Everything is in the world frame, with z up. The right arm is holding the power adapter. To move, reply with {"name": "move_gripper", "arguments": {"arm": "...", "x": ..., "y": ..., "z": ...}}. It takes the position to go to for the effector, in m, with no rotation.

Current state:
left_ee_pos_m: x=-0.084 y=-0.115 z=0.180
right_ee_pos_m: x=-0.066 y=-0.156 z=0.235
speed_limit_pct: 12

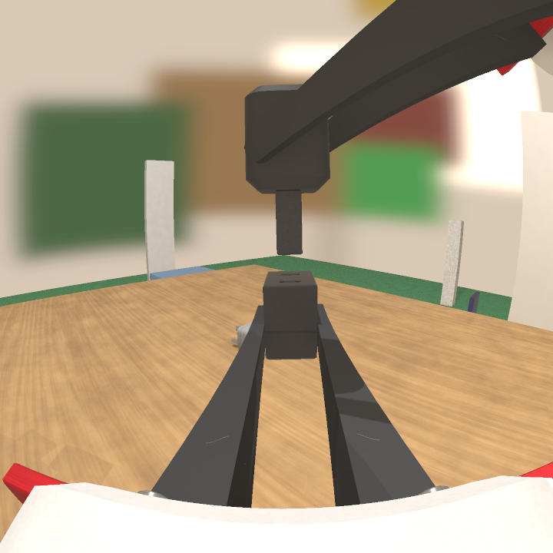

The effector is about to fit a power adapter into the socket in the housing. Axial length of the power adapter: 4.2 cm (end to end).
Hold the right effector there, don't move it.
{"name": "move_gripper", "arguments": {"arm": "right", "x": -0.066, "y": -0.156, "z": 0.235}}
